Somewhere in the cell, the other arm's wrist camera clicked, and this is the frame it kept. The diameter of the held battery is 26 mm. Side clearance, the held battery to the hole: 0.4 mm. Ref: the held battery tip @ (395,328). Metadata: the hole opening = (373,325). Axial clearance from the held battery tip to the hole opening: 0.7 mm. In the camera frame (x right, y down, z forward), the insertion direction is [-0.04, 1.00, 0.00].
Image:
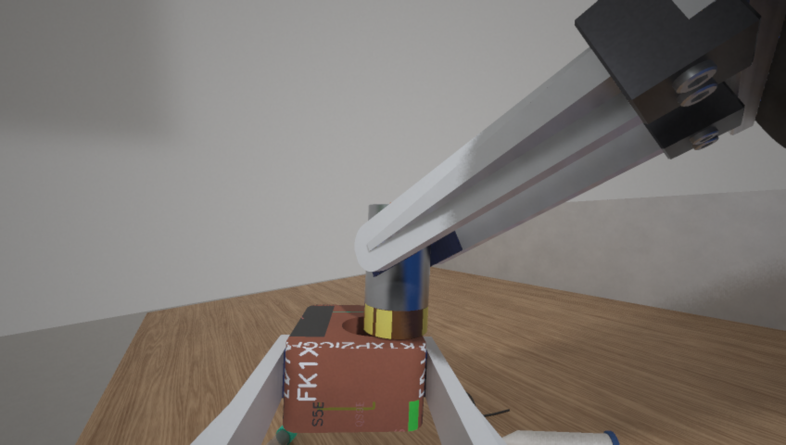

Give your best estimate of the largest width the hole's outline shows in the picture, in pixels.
63

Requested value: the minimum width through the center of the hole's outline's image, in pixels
20

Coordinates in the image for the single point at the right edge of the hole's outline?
(405,326)

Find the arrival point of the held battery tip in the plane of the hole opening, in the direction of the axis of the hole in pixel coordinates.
(395,330)

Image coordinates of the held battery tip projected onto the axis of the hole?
(373,323)

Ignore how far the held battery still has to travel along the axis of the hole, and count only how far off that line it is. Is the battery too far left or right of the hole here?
right

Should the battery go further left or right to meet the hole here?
left

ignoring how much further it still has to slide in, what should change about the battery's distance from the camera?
make it farther

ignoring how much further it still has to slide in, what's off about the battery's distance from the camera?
it's too close

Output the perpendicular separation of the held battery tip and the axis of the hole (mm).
10.5
